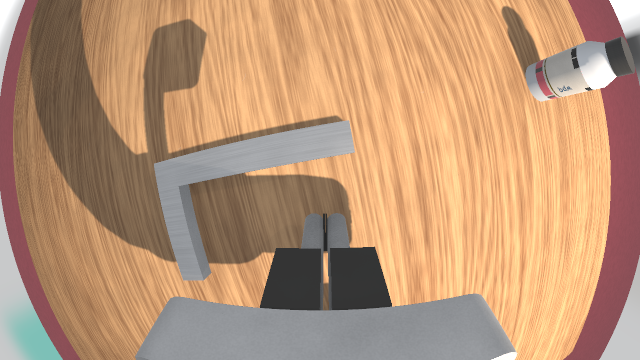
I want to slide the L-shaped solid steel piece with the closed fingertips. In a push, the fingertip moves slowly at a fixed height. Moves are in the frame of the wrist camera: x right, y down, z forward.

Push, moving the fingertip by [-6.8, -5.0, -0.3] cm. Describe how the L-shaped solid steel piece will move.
It slides, and turns counterclockwise by about 20° (seen from above).

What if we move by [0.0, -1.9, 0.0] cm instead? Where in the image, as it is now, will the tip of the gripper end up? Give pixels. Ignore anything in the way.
[325, 199]

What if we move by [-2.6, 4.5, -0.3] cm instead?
[289, 286]
